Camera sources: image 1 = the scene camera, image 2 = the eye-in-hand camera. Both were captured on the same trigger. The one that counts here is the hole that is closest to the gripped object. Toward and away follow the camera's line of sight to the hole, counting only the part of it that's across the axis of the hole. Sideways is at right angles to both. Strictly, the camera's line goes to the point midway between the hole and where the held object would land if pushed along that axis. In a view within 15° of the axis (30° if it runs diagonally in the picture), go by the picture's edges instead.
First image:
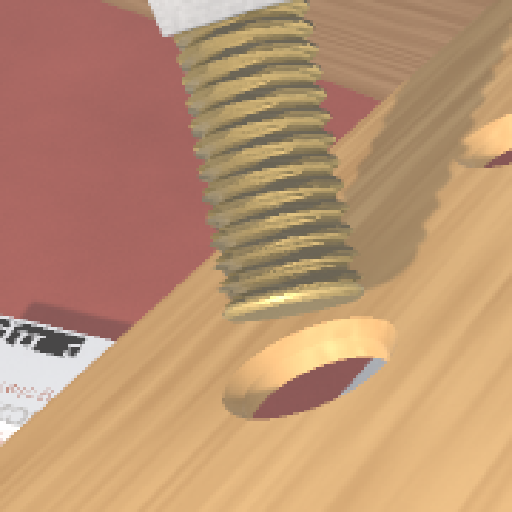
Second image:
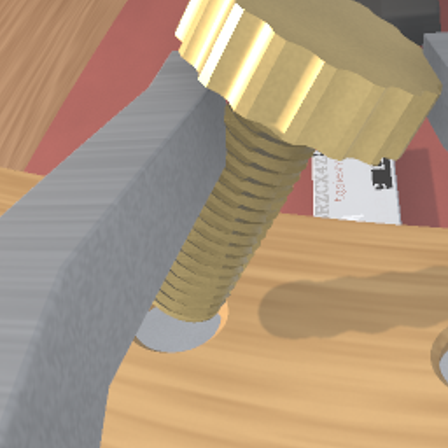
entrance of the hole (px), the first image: (309, 366)
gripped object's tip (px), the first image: (294, 309)
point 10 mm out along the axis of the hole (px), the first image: (281, 302)
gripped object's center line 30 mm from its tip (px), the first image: (255, 95)
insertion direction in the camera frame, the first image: [0.38, 0.88, 0.28]
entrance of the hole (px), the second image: (175, 314)
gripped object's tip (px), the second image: (180, 291)
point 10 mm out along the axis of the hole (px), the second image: (167, 282)
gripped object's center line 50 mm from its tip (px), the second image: (275, 118)
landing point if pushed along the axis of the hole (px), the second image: (186, 314)
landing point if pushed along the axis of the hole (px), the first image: (314, 356)

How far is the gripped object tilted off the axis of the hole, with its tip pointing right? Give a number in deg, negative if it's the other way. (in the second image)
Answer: -29

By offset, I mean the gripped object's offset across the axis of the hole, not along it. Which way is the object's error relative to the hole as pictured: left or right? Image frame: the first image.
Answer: Right

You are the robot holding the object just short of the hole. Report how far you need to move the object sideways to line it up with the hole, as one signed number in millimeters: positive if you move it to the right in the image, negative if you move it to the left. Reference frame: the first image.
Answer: -1 mm
